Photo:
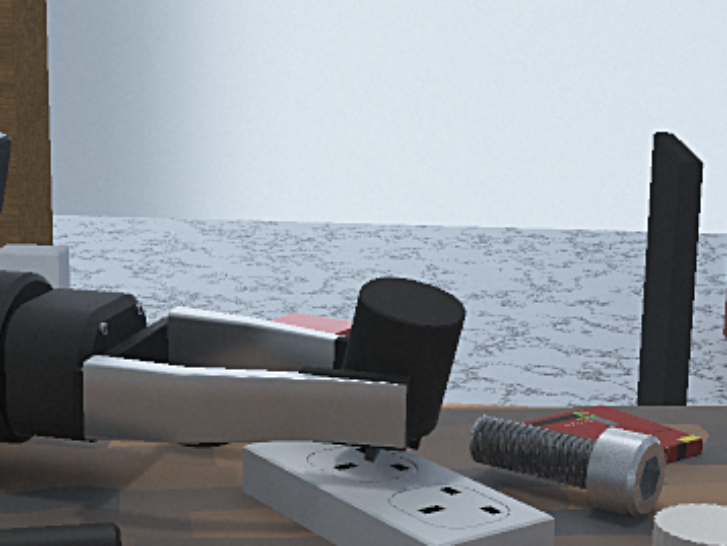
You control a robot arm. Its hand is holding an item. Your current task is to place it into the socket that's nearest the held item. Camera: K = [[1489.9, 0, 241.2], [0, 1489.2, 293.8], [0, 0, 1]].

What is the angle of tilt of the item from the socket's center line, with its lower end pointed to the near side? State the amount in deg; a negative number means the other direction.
-12
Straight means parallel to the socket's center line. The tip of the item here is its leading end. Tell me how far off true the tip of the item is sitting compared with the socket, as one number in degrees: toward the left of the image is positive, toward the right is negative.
11°
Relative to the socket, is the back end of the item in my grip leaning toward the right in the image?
Yes
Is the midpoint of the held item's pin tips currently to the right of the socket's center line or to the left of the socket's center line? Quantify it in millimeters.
5.5 mm right
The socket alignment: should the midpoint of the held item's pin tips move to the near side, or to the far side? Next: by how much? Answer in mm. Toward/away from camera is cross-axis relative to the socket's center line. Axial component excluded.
Unclear from this view: somewhere between 10.0 mm to the near side and 0.0 mm. A closer look or another angle would help.
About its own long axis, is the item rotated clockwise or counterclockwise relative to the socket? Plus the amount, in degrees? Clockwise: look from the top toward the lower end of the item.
39° counterclockwise
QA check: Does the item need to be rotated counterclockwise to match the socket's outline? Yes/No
No
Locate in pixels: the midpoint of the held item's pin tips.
[376, 448]
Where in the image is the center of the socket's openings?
[361, 463]
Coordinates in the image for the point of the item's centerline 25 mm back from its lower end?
[390, 390]
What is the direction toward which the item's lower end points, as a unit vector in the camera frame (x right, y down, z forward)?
[-0.17, 0.89, 0.42]
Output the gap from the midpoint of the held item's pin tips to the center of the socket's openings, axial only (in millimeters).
4.8
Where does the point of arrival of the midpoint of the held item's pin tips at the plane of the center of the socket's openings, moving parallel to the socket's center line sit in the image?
[376, 460]
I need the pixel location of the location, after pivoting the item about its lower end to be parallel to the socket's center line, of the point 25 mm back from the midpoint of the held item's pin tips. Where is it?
[377, 384]
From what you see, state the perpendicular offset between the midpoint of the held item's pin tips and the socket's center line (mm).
6.6
